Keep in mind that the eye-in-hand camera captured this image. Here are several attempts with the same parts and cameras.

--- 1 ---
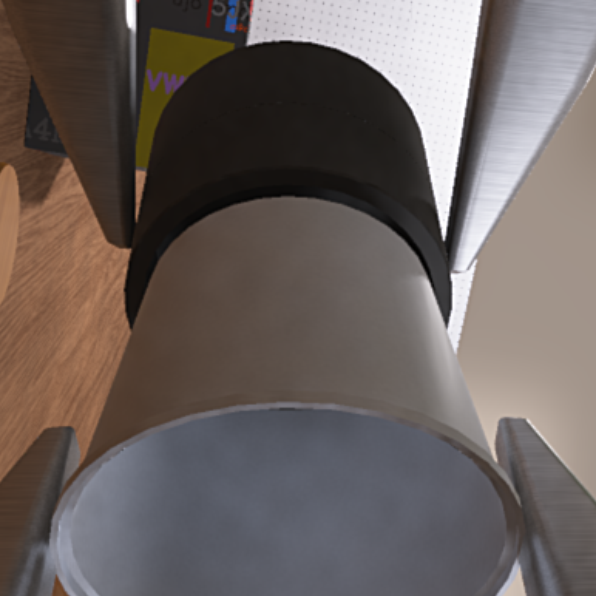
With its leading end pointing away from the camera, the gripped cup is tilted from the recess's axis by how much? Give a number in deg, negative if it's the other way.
-3
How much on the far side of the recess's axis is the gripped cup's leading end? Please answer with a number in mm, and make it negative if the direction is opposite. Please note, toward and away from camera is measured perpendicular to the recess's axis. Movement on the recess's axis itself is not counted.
-2.7

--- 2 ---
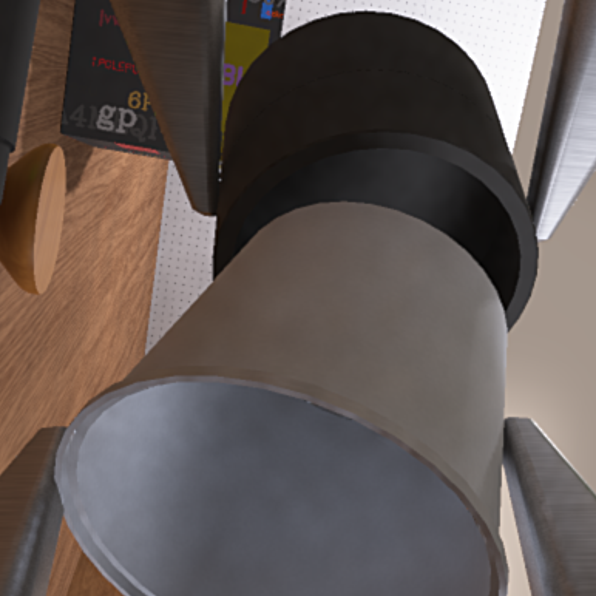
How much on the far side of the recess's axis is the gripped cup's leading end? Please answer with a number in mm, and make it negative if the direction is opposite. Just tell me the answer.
2.7

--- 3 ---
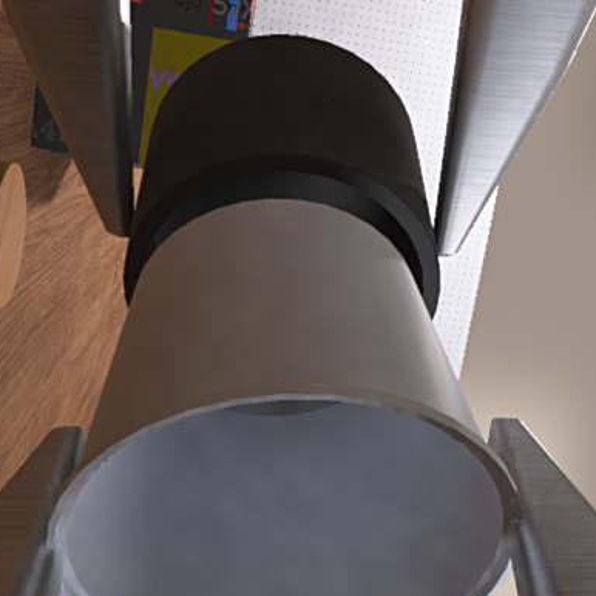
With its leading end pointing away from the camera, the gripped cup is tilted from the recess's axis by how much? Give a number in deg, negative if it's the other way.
-1
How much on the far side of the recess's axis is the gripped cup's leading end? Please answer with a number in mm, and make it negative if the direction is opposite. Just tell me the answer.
-3.7

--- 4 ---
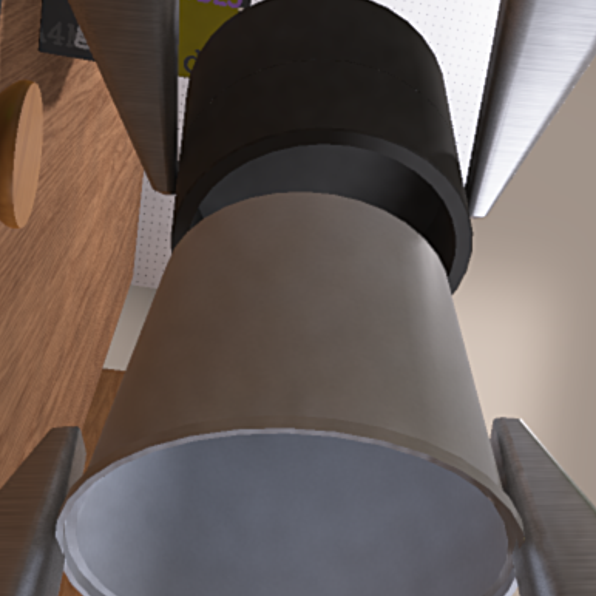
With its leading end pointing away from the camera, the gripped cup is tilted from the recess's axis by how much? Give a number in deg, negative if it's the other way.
0
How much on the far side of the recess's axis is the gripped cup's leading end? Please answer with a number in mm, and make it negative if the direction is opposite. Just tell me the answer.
-9.8
